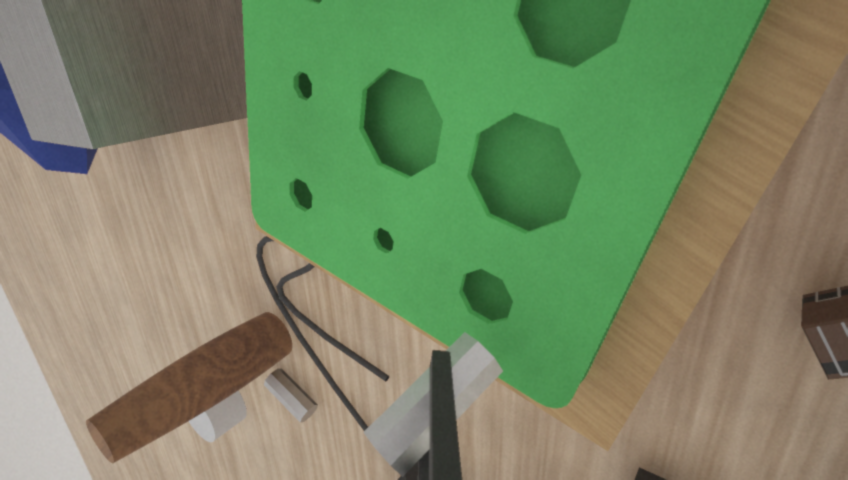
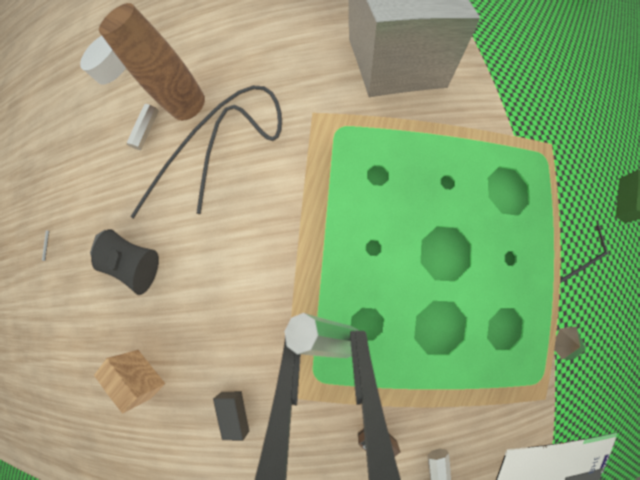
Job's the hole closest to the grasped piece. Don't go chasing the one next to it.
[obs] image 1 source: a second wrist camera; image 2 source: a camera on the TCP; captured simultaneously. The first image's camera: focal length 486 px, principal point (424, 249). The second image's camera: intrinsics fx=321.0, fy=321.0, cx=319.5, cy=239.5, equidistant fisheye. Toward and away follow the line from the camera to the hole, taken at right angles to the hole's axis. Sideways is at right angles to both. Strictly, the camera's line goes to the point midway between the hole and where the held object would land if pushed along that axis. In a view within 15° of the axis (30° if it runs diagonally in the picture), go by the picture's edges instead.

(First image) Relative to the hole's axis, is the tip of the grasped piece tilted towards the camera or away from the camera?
Towards

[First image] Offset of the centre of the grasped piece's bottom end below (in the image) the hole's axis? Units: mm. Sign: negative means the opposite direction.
+10.8

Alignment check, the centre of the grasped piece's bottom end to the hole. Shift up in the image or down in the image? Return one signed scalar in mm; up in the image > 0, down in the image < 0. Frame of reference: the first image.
+10.8

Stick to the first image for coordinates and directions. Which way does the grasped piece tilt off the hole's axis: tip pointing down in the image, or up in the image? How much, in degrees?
Up, 1 deg
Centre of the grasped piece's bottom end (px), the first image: (481, 352)
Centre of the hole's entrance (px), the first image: (484, 296)
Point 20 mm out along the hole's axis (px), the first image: (448, 329)
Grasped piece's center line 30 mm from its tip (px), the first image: (405, 430)
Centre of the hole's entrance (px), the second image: (367, 324)
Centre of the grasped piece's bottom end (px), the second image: (348, 341)
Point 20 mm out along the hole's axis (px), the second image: (370, 329)
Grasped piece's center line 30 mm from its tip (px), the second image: (312, 335)
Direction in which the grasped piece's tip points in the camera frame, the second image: [0.55, 0.34, 0.76]
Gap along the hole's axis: 11.3 mm
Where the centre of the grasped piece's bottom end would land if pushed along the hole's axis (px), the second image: (347, 338)
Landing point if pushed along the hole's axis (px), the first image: (500, 333)

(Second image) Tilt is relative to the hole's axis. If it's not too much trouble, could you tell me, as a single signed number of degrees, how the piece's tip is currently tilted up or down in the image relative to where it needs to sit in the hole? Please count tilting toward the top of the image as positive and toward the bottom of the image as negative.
-13°

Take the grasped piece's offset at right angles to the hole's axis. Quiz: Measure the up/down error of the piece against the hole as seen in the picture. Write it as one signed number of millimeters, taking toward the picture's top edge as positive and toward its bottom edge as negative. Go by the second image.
-7.0 mm

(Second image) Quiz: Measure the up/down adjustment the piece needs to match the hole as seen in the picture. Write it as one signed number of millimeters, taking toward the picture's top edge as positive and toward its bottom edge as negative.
+7.0 mm
